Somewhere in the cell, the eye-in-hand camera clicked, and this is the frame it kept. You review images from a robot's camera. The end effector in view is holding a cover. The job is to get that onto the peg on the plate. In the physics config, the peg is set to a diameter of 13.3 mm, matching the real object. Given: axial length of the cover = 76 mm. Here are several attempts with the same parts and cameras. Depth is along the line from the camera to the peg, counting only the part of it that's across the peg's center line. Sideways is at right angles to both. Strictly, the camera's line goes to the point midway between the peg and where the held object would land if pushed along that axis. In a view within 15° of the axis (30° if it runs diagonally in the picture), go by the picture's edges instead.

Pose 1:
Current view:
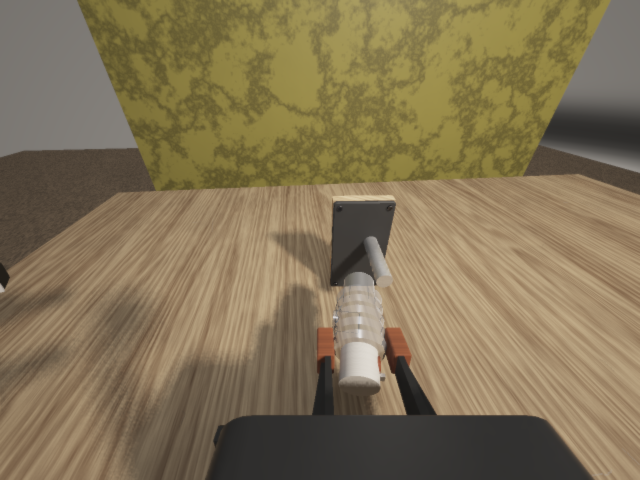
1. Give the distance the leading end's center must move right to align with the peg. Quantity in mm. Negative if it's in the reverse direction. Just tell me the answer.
19.5
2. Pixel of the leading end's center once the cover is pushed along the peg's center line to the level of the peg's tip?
(358, 280)

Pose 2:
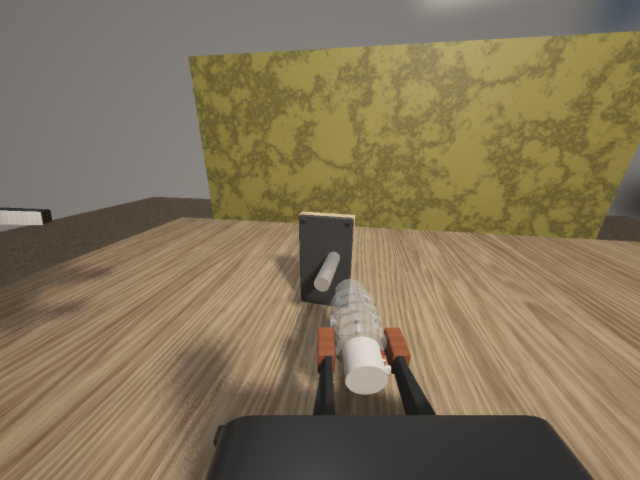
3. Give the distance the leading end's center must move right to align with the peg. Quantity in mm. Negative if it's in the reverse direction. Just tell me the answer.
-23.1
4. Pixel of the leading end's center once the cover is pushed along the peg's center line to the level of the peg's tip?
(350, 289)

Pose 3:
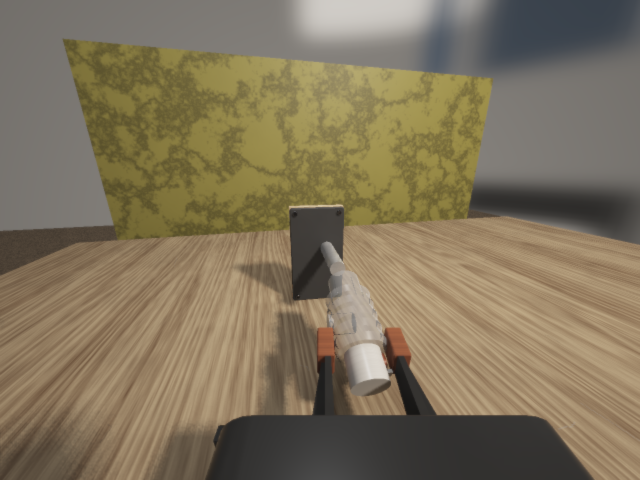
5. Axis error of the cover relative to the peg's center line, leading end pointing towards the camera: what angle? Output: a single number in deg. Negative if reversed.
17
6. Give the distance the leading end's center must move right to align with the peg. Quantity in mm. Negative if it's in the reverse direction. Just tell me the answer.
0.7
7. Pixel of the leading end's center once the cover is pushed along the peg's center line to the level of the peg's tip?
(337, 270)

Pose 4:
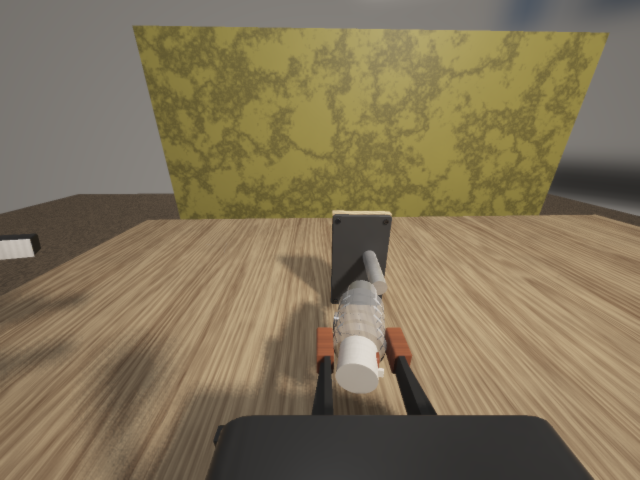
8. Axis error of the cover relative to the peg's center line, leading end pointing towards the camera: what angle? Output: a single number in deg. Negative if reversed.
-3
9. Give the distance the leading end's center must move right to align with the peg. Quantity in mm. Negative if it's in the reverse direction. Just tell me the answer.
13.9
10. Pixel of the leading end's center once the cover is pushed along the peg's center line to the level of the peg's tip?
(361, 290)

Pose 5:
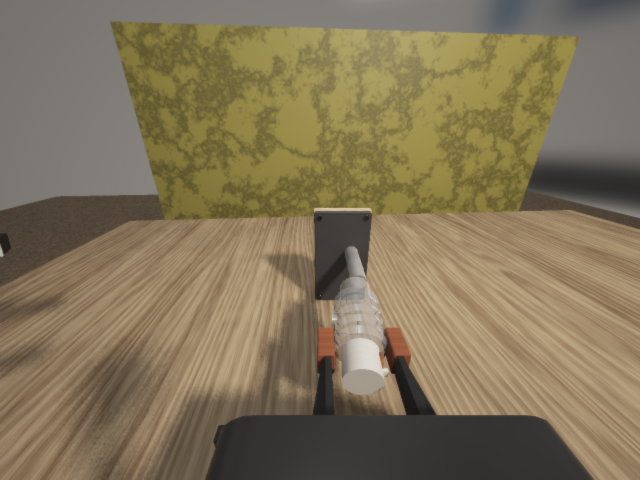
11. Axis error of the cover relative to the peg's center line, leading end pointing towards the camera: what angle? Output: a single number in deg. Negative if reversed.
2
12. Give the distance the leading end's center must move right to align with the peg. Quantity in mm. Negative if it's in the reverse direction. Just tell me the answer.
4.7
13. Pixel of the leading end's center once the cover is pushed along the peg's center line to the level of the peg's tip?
(353, 283)

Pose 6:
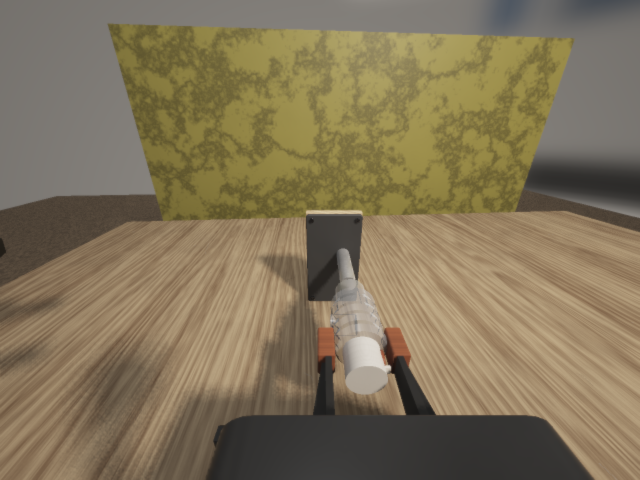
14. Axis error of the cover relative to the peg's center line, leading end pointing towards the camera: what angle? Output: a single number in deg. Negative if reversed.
0
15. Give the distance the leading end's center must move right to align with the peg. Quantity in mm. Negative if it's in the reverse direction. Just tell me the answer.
0.0
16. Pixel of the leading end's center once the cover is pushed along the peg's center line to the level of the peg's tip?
(348, 284)

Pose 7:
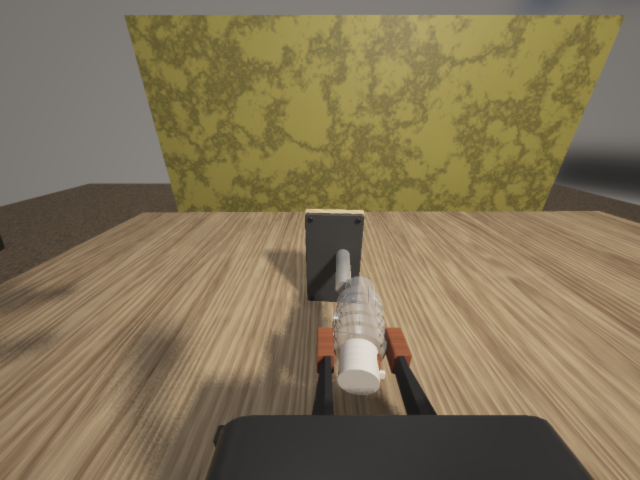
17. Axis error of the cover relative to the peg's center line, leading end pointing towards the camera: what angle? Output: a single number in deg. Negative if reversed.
2
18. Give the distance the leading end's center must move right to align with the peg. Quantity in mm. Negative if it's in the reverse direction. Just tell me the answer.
-12.7
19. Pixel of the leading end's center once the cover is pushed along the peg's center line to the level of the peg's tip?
(359, 287)
